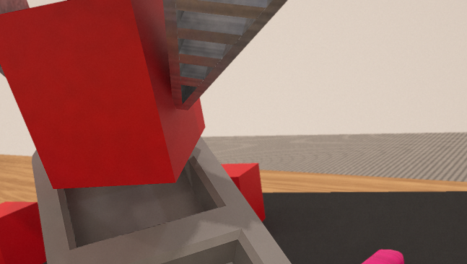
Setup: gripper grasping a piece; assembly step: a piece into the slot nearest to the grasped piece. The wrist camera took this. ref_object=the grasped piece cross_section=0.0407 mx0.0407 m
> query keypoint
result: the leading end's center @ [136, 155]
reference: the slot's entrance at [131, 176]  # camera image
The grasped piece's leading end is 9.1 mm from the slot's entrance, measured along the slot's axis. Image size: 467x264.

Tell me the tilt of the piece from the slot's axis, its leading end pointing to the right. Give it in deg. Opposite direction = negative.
10
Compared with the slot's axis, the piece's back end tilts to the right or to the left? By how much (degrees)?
10° left
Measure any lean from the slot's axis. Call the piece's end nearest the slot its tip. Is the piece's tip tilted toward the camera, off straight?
Yes.
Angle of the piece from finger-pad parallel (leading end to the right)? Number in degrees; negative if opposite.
15
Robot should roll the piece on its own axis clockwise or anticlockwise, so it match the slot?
anticlockwise
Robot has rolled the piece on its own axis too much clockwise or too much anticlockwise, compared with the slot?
clockwise
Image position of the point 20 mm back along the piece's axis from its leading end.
[119, 99]
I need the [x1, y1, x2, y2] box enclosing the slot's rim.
[54, 128, 218, 243]
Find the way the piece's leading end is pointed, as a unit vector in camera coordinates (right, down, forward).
[0.18, 0.87, 0.46]
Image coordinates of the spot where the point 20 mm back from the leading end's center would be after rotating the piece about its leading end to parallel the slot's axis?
[131, 104]
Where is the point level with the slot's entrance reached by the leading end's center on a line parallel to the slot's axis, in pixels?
[137, 175]
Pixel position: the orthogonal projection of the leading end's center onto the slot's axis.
[129, 156]
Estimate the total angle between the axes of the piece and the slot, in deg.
19
